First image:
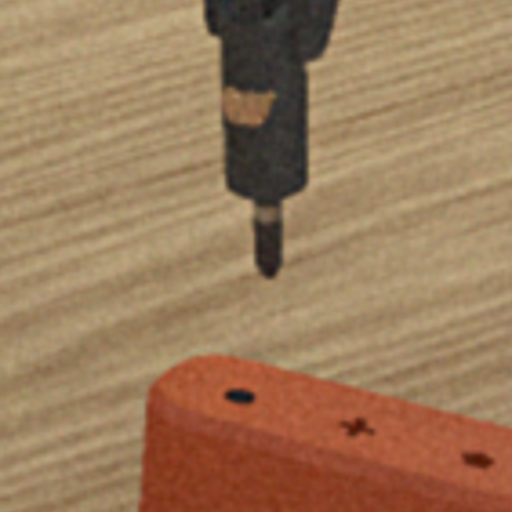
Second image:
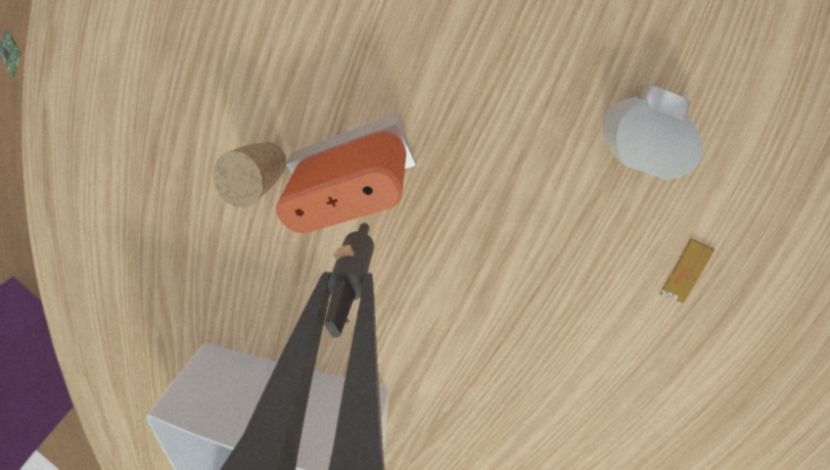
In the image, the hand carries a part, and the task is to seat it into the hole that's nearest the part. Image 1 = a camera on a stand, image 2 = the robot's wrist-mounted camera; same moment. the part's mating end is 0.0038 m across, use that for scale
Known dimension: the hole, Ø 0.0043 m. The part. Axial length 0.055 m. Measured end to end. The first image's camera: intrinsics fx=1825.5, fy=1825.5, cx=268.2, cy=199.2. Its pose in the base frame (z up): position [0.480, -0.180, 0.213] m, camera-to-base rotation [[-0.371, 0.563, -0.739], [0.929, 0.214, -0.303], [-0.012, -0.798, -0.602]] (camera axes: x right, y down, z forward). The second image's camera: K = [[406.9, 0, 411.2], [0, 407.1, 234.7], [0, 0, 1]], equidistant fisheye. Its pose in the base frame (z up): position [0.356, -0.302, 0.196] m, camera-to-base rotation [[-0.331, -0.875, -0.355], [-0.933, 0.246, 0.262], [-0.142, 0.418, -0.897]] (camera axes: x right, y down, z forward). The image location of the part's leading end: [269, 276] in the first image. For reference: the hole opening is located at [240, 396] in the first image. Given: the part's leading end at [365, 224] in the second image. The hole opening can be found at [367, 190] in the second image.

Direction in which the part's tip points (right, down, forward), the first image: [0.02, 0.87, 0.50]
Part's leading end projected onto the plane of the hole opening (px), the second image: [370, 200]
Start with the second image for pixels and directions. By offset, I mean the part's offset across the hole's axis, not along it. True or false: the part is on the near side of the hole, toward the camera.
False
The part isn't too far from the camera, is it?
Yes, it is.
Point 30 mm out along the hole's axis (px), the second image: [355, 241]
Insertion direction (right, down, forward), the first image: [-0.09, 0.92, 0.38]
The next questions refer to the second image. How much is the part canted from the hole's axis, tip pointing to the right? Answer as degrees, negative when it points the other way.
+3
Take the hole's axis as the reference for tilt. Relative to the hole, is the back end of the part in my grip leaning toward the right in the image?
No
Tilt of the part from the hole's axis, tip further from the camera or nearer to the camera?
Further
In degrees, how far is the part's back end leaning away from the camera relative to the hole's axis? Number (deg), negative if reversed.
-10
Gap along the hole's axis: 15.5 mm
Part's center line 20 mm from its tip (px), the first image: [265, 138]
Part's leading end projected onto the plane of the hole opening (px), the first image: [258, 383]
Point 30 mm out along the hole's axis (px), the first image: [260, 181]
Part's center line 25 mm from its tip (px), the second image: [353, 263]
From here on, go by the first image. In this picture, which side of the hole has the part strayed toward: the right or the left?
It has strayed toward the right.
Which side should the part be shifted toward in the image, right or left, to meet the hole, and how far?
Left, 2.2 mm
